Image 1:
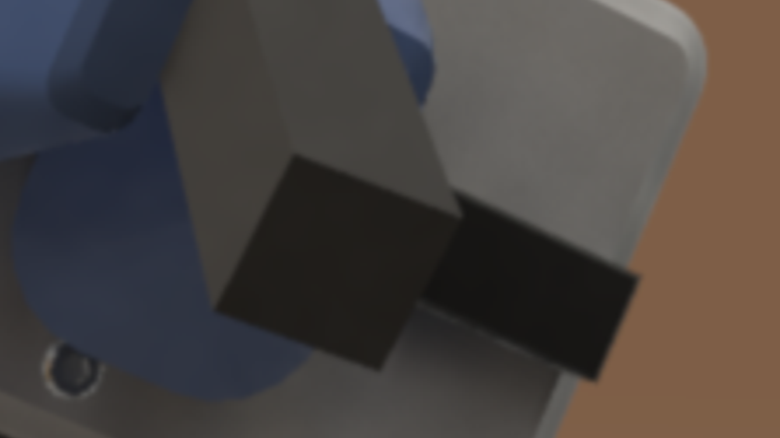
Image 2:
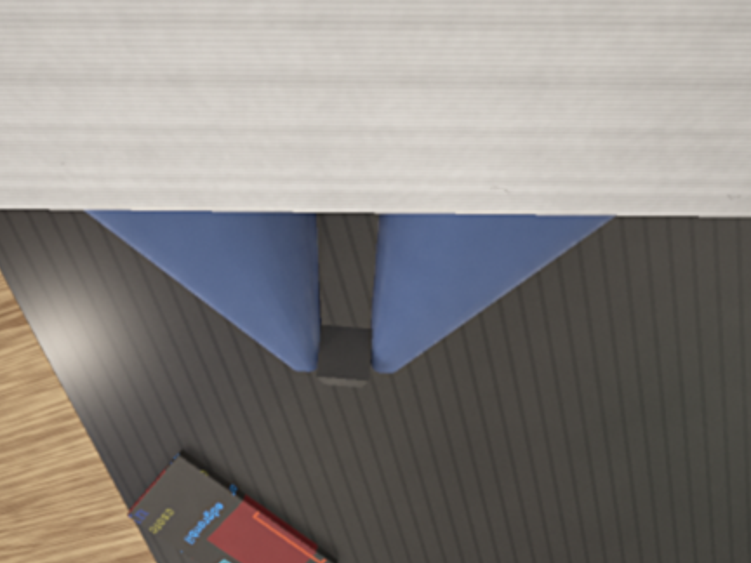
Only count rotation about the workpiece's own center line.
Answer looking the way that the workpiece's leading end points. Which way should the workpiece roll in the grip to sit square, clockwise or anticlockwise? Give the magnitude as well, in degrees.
4° anticlockwise
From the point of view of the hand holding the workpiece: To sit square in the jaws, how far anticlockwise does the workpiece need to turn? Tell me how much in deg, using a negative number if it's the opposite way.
4
